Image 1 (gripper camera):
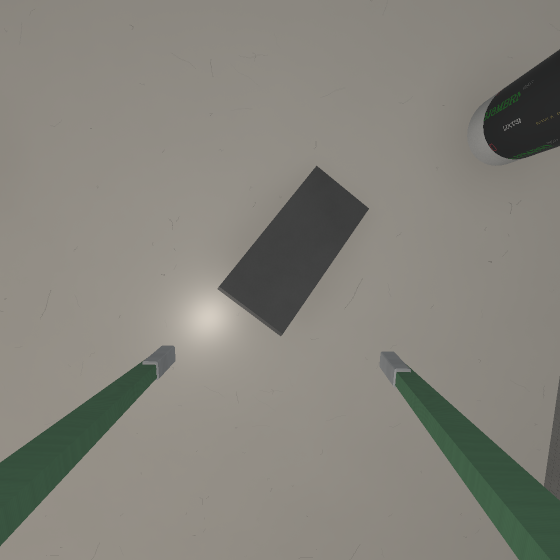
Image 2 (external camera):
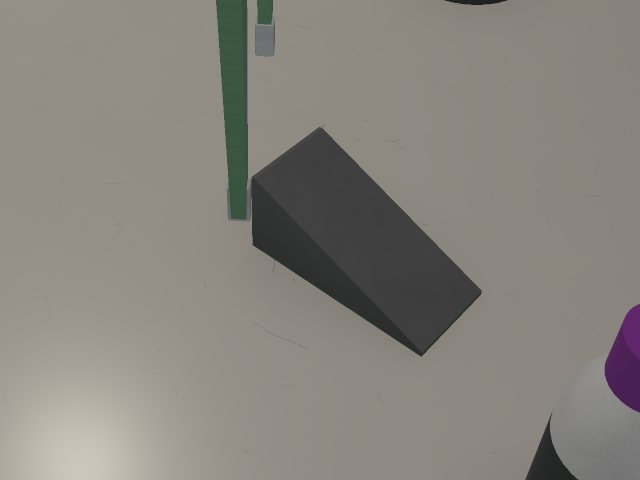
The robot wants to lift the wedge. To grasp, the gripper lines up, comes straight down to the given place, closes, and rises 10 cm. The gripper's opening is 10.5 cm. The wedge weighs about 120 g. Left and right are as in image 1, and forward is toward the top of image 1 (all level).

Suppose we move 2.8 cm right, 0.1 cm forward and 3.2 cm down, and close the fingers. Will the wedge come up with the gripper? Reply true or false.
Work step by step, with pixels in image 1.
Open fingertips: (240, 330) and (407, 334)
Their height above the table: 4.4 cm
Way in: clear.
The fingers overlap it by 0.2 cm from their tips.
They only catch its edge, so the first finger pushes it aside.
Answer: false
